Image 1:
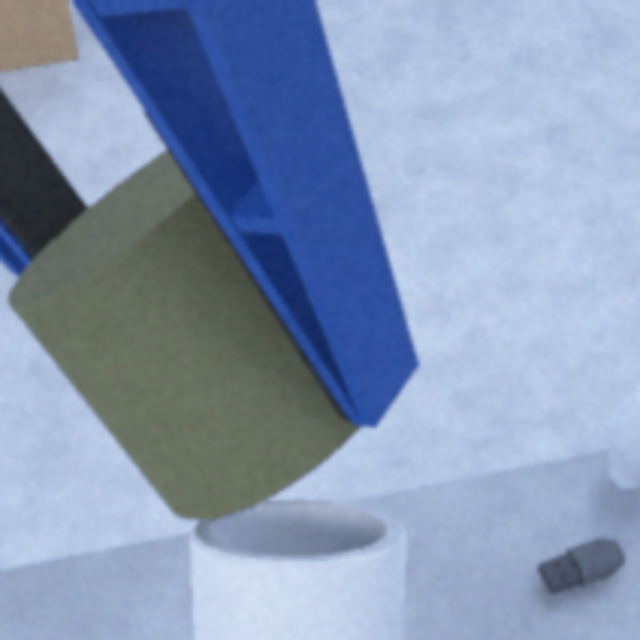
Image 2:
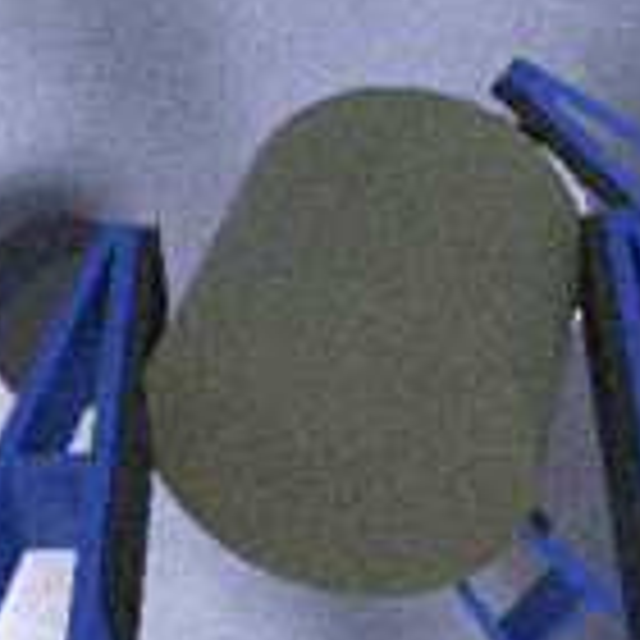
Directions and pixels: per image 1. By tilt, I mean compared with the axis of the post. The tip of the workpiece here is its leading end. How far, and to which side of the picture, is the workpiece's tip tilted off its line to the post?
32° to the right
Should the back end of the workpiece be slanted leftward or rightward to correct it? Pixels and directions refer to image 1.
It should be slanted rightward.
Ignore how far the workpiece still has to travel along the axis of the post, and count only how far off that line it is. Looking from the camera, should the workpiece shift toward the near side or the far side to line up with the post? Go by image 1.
Near side
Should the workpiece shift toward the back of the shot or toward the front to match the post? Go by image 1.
Toward the front
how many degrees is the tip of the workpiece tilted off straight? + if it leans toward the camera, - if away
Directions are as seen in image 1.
-13°
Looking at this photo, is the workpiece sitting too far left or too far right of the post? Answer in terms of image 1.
It's sitting too far left.
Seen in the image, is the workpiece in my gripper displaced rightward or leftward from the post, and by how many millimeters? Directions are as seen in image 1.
Leftward, 2.0 mm
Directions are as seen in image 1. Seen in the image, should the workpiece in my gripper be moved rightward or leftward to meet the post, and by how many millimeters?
Rightward, 2.0 mm
